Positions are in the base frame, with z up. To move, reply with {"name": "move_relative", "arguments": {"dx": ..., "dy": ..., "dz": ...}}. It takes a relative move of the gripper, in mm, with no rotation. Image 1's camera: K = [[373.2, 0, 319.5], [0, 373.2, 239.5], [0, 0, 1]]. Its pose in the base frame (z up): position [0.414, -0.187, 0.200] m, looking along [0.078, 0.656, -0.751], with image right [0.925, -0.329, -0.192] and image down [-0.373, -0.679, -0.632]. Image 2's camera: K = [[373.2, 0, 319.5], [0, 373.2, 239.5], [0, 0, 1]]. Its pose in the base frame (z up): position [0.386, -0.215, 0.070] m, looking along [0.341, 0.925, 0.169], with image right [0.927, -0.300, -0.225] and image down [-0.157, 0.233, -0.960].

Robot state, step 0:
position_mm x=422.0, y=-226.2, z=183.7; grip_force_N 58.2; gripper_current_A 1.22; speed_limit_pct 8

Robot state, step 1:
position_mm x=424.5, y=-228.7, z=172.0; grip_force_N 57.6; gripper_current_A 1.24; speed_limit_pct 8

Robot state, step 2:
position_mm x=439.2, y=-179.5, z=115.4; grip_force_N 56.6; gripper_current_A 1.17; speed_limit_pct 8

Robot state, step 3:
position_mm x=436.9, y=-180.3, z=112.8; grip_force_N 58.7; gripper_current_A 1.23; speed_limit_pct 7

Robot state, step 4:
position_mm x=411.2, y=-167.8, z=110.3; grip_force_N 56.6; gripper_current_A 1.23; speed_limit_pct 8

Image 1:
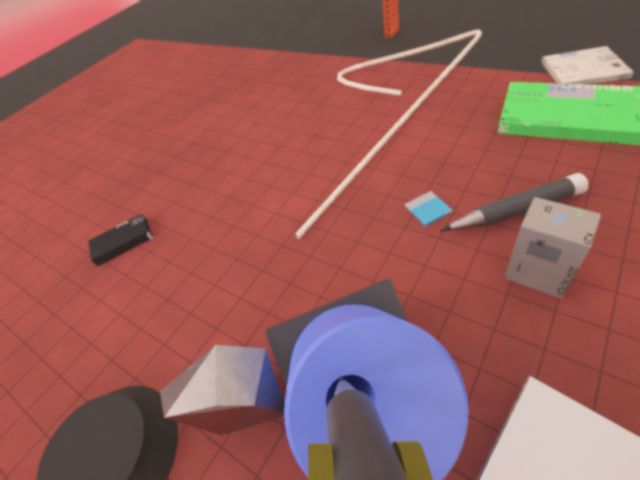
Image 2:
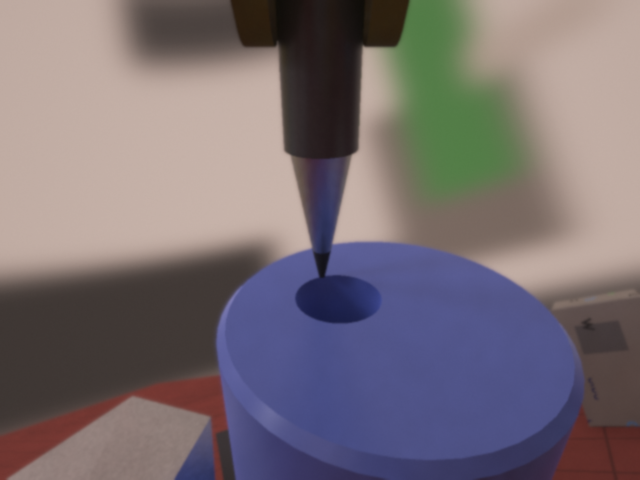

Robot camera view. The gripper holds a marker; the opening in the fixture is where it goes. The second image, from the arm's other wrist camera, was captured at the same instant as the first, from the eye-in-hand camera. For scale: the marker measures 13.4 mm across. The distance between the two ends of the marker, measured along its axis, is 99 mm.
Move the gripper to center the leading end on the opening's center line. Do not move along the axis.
{"name": "move_relative", "arguments": {"dx": 0.3, "dy": -6.2, "dz": -4.6}}
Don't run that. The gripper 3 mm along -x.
{"name": "move_relative", "arguments": {"dx": -3.0, "dy": 0.0, "dz": 0.0}}
